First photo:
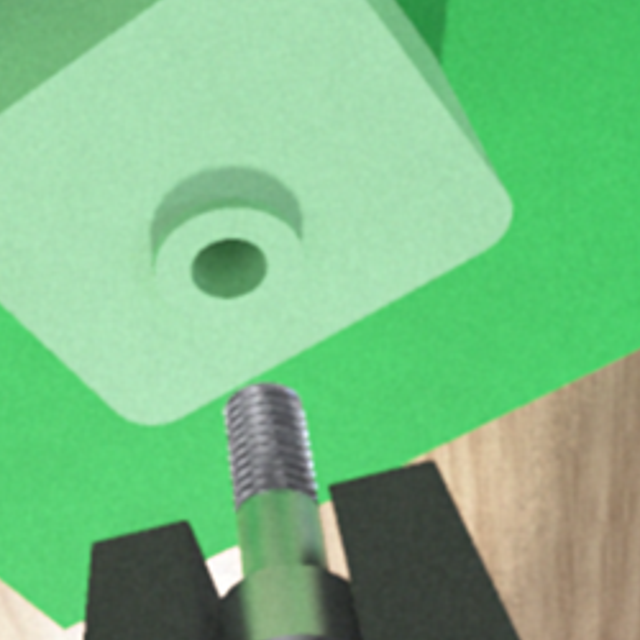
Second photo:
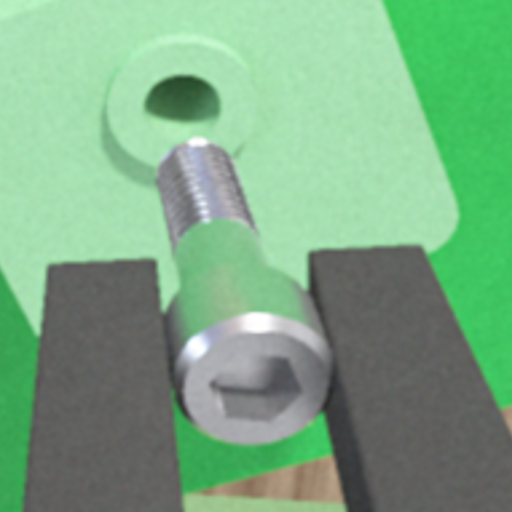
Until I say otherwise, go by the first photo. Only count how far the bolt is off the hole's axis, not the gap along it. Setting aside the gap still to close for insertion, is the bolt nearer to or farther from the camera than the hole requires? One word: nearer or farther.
farther
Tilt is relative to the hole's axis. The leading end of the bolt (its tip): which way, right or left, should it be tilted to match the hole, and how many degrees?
Left, 3°
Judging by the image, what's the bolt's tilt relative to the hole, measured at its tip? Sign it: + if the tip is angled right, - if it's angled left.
3°
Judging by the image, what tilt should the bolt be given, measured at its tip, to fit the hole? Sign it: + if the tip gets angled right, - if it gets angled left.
-3°
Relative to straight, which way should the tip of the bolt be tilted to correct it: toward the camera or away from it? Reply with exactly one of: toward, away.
away
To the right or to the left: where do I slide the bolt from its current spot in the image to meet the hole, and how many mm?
To the left, 0.6 mm
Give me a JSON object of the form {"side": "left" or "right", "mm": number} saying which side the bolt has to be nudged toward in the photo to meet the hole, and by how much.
{"side": "left", "mm": 0.6}
